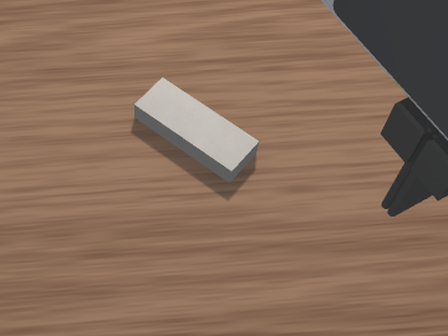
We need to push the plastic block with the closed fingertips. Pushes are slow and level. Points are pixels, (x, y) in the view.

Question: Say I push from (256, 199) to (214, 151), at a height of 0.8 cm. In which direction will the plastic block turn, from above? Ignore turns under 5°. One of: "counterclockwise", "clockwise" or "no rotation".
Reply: no rotation
